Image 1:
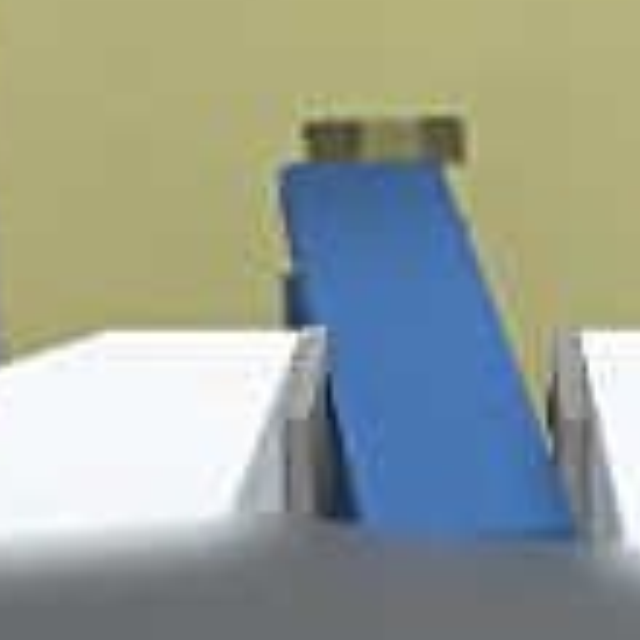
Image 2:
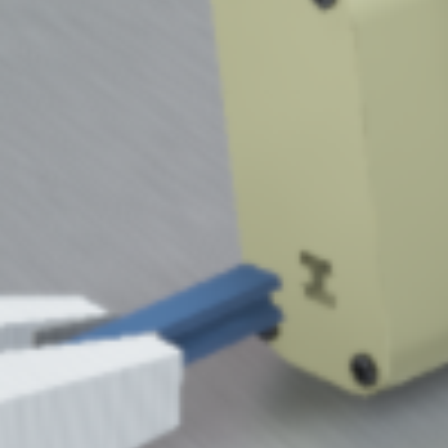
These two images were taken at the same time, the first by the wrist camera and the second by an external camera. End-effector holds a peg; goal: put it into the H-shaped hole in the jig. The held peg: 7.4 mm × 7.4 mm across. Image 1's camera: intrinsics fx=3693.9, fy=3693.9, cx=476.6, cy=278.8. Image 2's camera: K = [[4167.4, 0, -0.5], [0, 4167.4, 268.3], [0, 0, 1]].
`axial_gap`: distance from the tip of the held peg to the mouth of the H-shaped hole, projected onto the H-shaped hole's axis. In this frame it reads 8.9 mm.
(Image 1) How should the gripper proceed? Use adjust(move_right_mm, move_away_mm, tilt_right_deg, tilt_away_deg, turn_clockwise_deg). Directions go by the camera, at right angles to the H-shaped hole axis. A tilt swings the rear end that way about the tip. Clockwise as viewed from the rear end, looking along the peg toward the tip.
adjust(1.1, 0.9, -6, 3, -2)
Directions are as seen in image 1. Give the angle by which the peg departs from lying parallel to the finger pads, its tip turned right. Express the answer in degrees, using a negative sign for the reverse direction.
-7
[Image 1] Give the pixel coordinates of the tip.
[360, 238]
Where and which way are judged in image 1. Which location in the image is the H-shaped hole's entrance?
[386, 194]
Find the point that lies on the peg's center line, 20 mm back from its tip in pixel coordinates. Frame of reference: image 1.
[403, 388]
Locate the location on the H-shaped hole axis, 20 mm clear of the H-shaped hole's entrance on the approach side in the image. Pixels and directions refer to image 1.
[376, 347]
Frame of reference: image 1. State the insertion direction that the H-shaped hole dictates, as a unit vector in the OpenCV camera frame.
[0.00, -0.35, 0.94]
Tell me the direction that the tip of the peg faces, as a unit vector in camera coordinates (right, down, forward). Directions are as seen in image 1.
[-0.12, -0.32, 0.94]
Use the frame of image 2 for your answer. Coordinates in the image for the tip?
[264, 291]
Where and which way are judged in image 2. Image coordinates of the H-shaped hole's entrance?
[317, 279]
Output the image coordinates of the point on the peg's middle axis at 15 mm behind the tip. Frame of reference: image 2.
[189, 325]
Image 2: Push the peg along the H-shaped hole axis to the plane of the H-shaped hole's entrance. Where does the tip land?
[313, 271]
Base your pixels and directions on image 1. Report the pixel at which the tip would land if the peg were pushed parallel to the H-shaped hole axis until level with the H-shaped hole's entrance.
[366, 175]
